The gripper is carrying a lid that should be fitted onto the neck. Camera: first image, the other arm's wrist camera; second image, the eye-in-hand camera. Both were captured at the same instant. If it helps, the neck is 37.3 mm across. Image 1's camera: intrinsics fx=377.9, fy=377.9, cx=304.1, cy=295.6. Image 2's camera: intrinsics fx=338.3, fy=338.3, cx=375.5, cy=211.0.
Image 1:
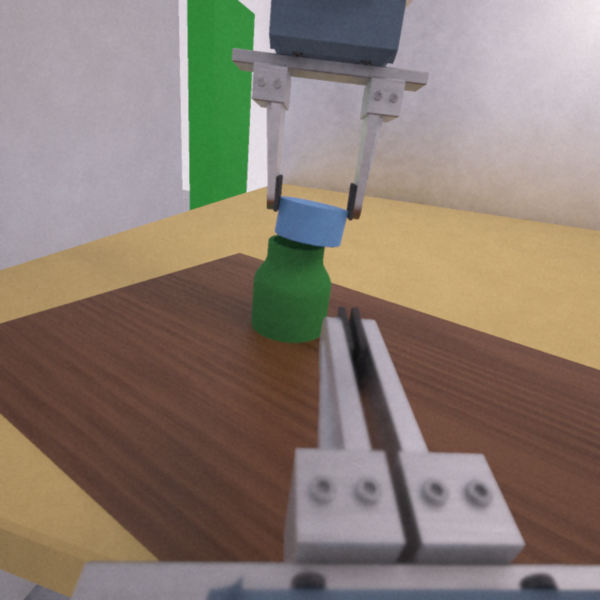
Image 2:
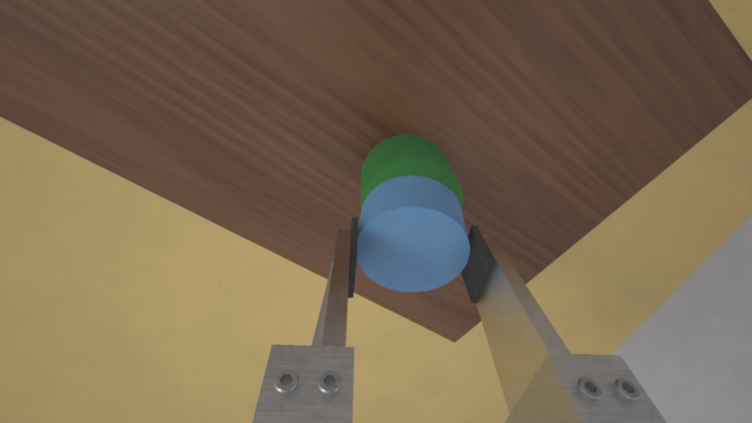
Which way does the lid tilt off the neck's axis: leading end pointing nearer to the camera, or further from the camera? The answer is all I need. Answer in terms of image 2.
Nearer
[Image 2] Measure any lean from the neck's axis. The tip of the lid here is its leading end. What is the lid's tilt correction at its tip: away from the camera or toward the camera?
The tip needs 3° away from the camera.
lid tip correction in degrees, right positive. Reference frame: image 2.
-7
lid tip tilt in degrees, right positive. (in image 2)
7
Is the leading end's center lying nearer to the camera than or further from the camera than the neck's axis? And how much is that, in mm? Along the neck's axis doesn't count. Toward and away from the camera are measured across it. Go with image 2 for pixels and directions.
12.7 mm nearer
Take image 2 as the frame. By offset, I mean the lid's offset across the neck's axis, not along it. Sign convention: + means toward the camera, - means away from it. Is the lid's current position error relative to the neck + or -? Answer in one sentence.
The error is +.
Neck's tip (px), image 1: (296, 241)
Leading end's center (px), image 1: (307, 238)
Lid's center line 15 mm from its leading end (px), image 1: (312, 214)
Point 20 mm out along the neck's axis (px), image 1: (300, 210)
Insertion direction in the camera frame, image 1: [-0.11, 0.91, 0.40]
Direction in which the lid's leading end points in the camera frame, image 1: [-0.21, 0.93, 0.31]
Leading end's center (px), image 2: (410, 219)
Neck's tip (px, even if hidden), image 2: (419, 233)
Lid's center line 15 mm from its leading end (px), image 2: (411, 242)
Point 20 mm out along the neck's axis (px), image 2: (427, 262)
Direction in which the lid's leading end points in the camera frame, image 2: [0.07, -0.58, 0.81]
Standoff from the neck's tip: 5.9 mm
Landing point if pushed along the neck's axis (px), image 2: (408, 211)
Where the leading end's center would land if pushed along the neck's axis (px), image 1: (306, 247)
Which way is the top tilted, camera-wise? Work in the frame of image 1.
Away from the camera.
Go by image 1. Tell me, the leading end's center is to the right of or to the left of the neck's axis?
Right
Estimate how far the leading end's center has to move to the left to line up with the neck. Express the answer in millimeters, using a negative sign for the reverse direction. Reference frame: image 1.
6.5
